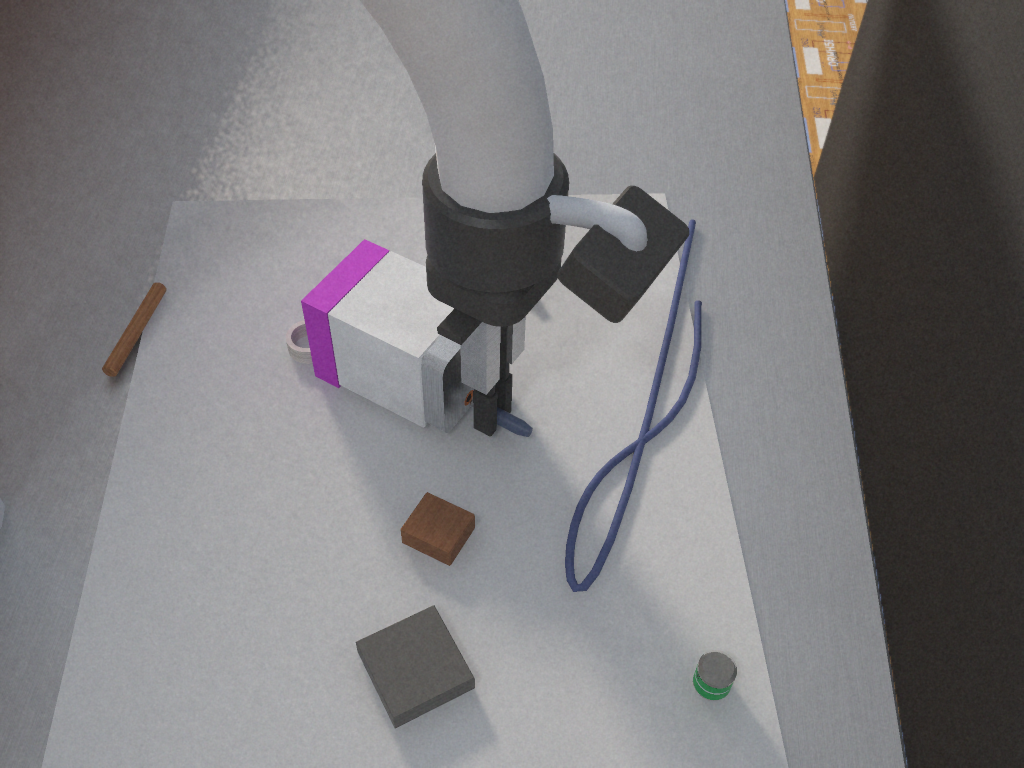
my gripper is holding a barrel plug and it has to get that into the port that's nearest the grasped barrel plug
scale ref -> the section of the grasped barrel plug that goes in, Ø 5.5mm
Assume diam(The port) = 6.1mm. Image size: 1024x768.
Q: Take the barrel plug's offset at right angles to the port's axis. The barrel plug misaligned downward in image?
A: Yes
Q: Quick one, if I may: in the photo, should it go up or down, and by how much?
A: Up, 1.9 mm
